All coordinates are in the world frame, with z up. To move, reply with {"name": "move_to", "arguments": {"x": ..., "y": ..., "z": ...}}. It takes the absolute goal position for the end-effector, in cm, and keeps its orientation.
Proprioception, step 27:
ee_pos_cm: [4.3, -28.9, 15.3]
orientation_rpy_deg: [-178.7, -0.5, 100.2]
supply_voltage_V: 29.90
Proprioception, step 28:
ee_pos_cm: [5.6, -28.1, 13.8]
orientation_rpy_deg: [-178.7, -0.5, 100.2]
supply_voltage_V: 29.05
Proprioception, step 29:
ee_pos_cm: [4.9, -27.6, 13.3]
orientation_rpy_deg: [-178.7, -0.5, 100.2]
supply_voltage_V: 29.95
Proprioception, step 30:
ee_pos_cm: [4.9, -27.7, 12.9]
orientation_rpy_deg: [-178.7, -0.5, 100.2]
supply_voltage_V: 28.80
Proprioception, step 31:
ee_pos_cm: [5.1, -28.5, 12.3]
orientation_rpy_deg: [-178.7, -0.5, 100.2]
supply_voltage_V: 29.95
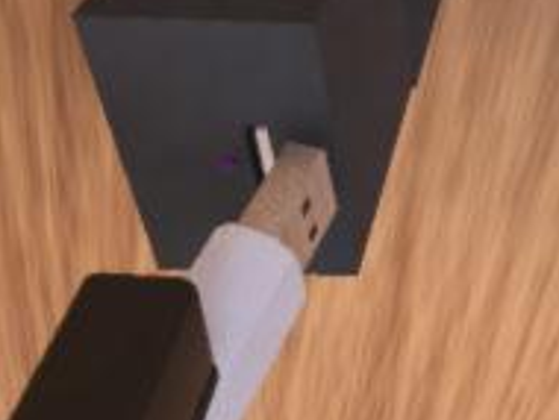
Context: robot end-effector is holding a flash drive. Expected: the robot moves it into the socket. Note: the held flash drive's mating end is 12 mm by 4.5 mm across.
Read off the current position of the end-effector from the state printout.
[5.1, -28.5, 12.3]
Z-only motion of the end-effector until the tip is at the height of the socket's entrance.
{"name": "move_to", "arguments": {"x": 5.1, "y": -28.5, "z": 12.0}}
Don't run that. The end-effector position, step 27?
[4.3, -28.9, 15.3]
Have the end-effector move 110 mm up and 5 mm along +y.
{"name": "move_to", "arguments": {"x": 5.1, "y": -28.0, "z": 23.3}}
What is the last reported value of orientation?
[-178.7, -0.5, 100.2]
